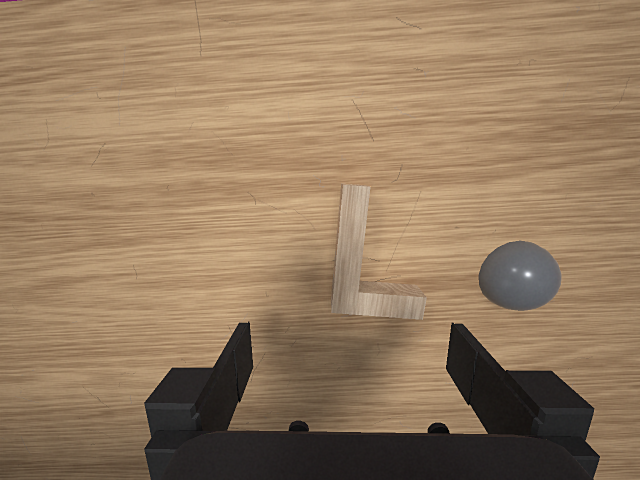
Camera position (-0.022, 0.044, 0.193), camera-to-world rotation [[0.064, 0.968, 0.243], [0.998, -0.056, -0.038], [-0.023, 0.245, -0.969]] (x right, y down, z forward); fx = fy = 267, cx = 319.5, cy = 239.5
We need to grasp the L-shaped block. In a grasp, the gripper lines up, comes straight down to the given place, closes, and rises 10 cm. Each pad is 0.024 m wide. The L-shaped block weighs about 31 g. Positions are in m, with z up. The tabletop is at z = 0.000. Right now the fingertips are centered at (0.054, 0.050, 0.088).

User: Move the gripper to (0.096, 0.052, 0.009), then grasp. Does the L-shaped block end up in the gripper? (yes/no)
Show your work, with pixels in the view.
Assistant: Open fingertips: (287, 327) and (401, 328)
Their height above the table: 0.009 m
Way in: clear.
Between the pads: nothing. They close 0.004 m to the side of it.
Answer: no

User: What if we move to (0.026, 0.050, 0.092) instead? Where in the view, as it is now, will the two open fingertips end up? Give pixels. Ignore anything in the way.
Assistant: (240, 291) and (455, 291)

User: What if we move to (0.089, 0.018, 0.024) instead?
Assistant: (238, 333) and (360, 333)

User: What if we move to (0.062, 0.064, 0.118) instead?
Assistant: (270, 415) and (527, 419)

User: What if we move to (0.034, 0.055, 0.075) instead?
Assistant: (264, 291) and (449, 291)

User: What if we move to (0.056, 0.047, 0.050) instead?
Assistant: (264, 307) and (414, 307)

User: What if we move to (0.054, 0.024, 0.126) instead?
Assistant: (139, 422) and (417, 425)

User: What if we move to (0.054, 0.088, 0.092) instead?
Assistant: (336, 346) and (542, 347)

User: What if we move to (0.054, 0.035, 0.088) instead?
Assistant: (219, 346) and (414, 347)
